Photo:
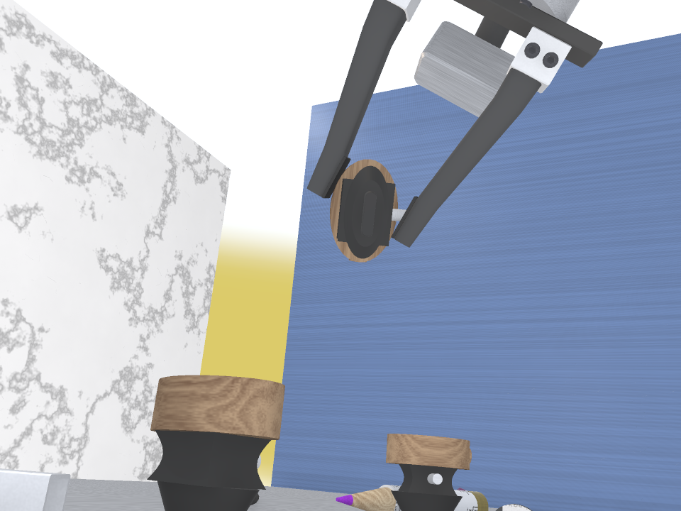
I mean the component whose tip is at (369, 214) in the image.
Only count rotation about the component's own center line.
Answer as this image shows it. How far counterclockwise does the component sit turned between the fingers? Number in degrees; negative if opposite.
23.9
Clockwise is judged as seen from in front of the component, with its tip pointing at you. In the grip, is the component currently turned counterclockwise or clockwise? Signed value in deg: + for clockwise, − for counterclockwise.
-23.9
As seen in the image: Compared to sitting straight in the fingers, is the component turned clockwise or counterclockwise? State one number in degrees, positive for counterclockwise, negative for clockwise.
23.9
